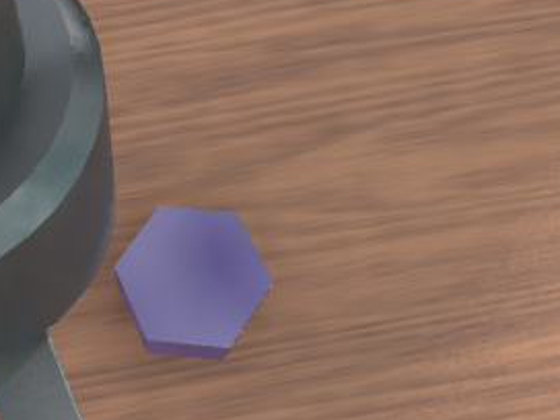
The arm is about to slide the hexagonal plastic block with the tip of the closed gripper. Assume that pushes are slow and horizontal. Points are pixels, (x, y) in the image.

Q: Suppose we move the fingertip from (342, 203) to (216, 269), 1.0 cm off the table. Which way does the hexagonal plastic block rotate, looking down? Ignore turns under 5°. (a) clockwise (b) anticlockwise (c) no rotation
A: c
